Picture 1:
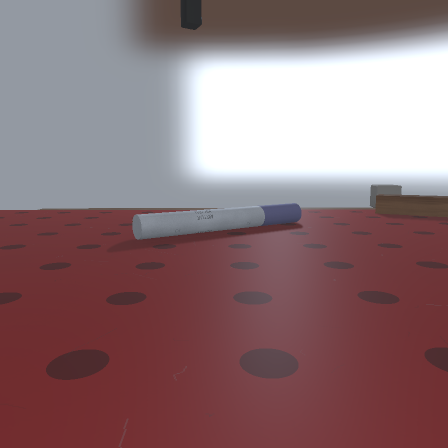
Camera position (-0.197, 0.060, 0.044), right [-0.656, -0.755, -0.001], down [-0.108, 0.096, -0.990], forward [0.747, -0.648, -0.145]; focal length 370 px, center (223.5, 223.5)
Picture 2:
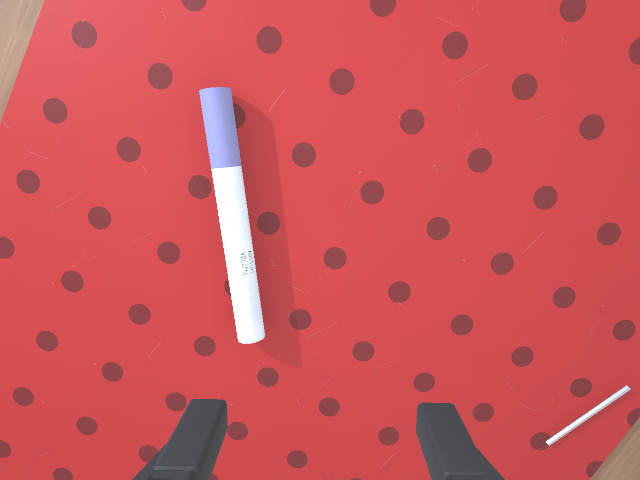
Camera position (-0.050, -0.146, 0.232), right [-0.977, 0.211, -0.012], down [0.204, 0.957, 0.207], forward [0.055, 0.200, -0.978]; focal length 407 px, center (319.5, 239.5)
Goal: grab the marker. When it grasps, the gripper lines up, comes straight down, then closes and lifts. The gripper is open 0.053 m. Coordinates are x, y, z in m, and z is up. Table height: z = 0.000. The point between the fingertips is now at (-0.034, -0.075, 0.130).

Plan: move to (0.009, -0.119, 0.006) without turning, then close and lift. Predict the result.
It's held firmly, and lifts cleanly.

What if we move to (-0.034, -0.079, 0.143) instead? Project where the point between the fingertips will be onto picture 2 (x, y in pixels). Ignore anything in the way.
(317, 432)

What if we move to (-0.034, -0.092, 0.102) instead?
(311, 320)
